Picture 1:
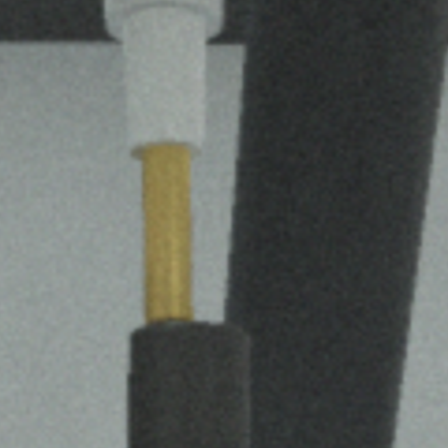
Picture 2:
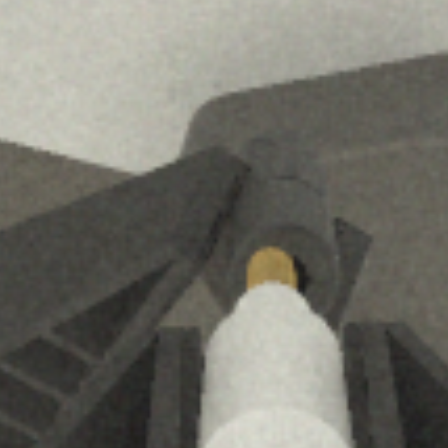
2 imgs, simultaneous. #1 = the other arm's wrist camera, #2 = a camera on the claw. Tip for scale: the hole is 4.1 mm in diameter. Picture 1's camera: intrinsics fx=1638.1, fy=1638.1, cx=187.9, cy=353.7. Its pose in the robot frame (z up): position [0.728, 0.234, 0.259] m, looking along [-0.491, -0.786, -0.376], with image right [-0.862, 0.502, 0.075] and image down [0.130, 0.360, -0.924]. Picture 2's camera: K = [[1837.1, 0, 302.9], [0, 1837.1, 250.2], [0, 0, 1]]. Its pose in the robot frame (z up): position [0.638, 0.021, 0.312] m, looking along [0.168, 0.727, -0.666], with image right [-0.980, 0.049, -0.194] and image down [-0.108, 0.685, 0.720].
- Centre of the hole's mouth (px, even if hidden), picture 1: [188, 332]
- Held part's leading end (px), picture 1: [168, 323]
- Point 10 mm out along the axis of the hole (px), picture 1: [188, 207]
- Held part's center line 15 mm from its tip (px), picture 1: [165, 141]
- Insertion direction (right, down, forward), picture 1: [0.00, 0.98, -0.18]
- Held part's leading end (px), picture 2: [270, 269]
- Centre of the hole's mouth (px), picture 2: [284, 279]
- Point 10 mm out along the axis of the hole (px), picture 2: [286, 318]
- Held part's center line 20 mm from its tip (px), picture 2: [272, 344]
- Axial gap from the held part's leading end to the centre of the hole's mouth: 0.8 mm
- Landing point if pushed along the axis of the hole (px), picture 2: [270, 267]
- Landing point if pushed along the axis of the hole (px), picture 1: [168, 333]
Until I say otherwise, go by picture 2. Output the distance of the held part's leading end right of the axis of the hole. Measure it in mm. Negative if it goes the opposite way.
-1.1
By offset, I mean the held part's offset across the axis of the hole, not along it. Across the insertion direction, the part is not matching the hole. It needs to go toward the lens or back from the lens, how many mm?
Back from the lens, 1.1 mm.
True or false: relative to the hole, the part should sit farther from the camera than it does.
True
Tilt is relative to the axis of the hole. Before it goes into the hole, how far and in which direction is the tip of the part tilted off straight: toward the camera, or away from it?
2° away from the camera
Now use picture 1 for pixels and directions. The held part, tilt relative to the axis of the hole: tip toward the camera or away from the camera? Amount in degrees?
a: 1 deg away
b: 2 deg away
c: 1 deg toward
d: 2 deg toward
d
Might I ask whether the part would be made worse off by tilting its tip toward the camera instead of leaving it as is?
Yes
